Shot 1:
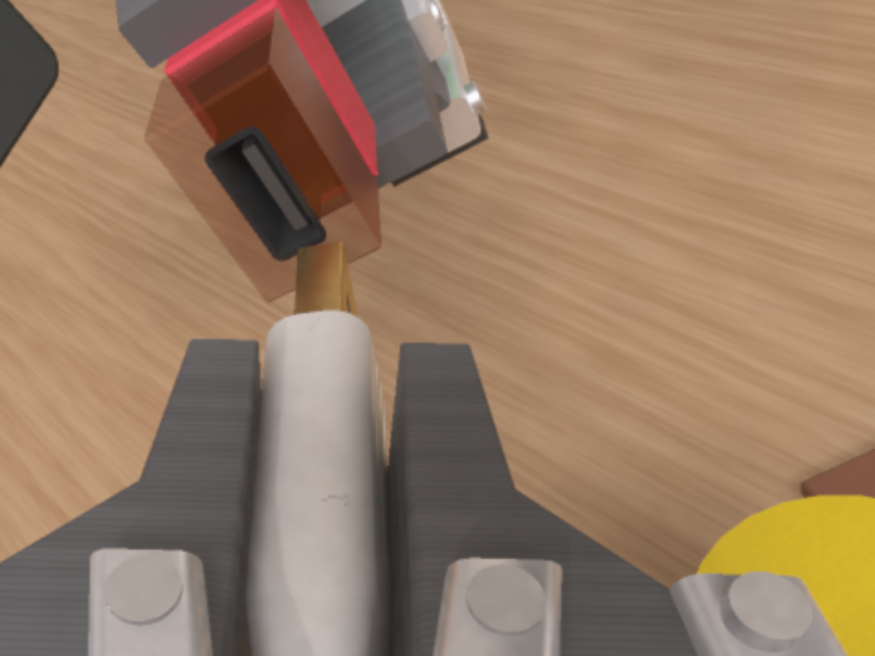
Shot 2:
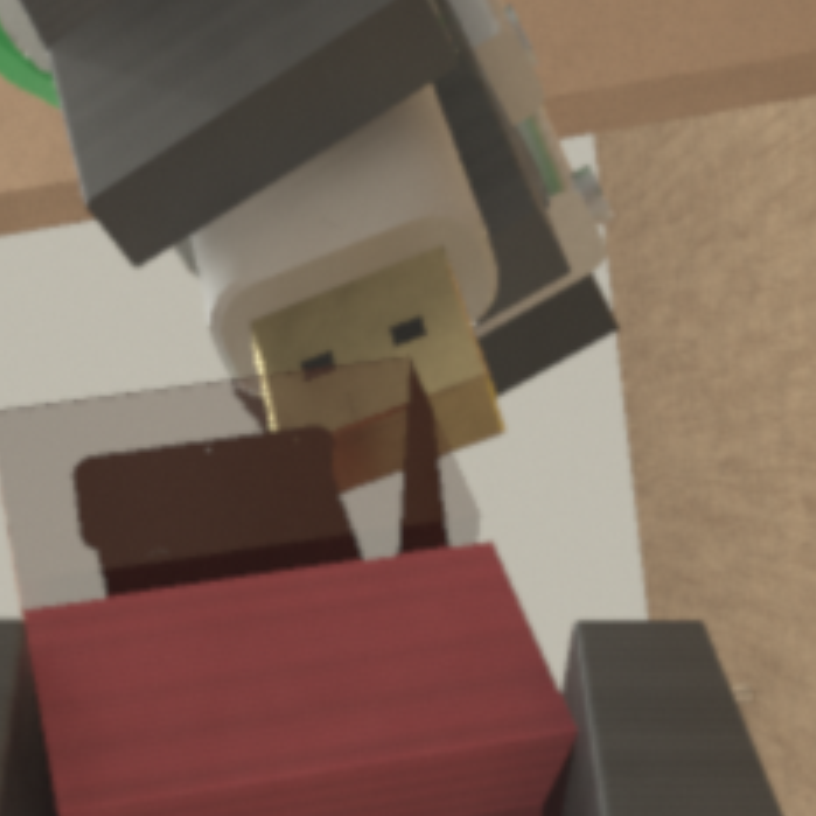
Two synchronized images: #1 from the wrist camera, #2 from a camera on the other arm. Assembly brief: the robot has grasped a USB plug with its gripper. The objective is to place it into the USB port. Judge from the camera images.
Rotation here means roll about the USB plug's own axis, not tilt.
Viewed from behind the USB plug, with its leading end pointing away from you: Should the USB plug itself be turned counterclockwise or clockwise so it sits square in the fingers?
Clockwise

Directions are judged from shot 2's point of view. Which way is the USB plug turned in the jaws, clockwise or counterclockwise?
Clockwise

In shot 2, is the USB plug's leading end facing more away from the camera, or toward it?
Toward
